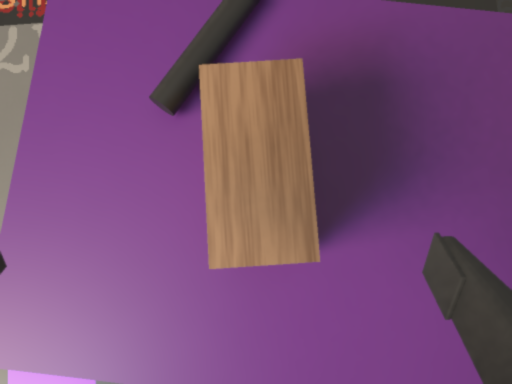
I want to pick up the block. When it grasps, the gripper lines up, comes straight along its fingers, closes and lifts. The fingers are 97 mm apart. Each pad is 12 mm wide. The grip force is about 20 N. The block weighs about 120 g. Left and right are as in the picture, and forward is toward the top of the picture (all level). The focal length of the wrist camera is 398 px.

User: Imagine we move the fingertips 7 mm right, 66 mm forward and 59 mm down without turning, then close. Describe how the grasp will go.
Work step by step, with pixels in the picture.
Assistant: Open fingertips: (126, 78) and (370, 81)
Their height above the table: 60 mm
Way in: clear.
The fingers overlap it by 9 mm from their tips.
Width at the pads: 41 mm
Once gripped, the pads press on it about 5° from head-on.
Weight: about 120 g
Center of mass: (257, 175)
The pads can hold that.
Answer: It's held firmly, and lifts cleanly.
